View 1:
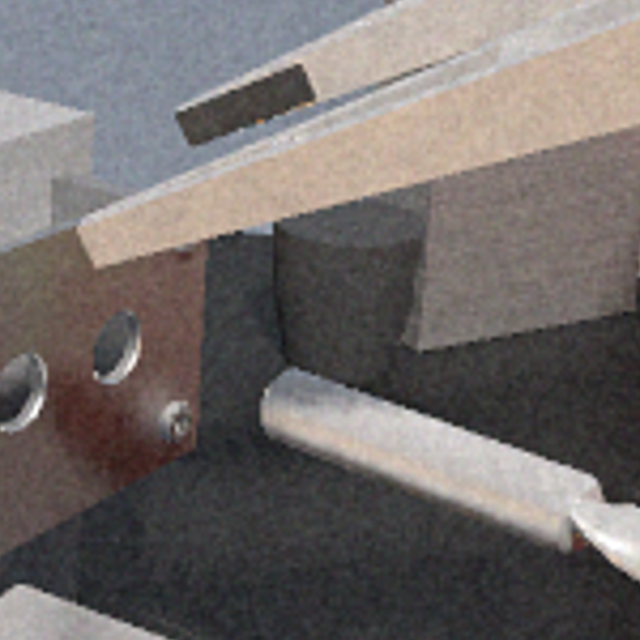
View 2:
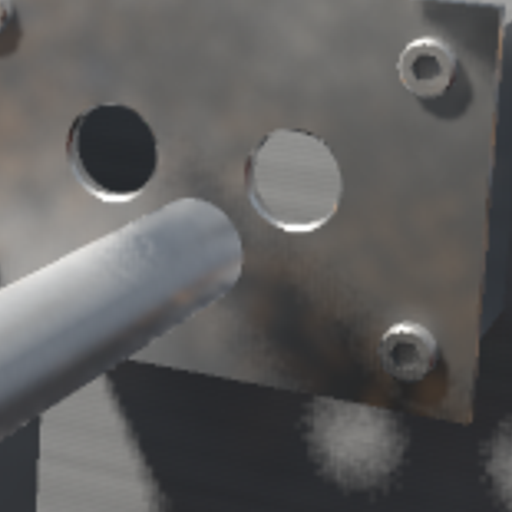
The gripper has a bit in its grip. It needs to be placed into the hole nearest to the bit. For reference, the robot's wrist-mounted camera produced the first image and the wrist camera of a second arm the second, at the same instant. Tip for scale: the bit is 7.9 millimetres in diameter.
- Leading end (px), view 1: [279, 402]
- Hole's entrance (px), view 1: [117, 347]
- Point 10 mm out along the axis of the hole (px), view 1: [187, 371]
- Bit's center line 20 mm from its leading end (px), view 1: [436, 461]
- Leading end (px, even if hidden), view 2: [198, 248]
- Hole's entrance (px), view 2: [293, 179]
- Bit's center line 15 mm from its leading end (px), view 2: [103, 303]
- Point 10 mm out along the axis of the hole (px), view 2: [253, 208]
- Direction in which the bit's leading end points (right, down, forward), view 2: [0.40, -0.09, 0.91]
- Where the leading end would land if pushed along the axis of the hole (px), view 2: [295, 179]
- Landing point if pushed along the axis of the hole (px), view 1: [118, 346]

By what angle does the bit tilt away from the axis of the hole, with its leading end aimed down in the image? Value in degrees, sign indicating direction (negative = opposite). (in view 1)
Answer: -2

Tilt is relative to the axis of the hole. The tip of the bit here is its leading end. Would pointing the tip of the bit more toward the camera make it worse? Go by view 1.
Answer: No

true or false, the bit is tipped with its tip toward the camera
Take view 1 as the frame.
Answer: false

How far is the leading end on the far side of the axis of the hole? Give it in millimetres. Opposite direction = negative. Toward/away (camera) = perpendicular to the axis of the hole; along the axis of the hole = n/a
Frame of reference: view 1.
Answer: 0.1

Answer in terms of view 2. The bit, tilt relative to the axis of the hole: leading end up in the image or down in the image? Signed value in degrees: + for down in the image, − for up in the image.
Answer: 0
